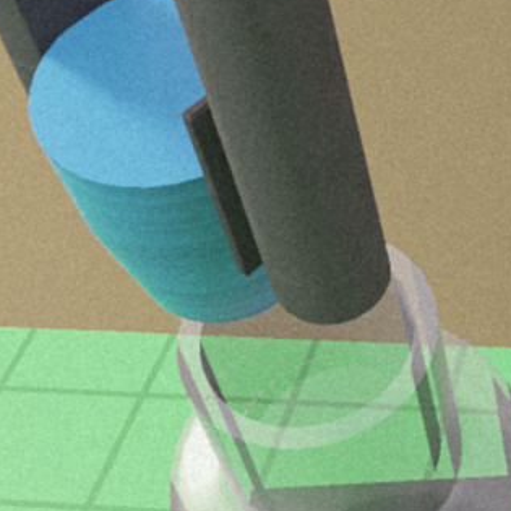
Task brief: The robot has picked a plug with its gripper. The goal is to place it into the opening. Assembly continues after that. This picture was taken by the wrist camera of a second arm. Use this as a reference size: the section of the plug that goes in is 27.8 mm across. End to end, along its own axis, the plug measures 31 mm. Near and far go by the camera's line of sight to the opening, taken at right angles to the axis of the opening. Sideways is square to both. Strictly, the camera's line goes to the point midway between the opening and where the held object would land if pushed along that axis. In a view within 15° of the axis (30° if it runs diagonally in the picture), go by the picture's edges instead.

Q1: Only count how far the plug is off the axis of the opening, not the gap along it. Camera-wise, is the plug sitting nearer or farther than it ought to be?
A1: farther

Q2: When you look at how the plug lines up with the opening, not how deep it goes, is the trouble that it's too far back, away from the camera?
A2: Yes

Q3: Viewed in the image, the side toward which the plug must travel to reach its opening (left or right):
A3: Right
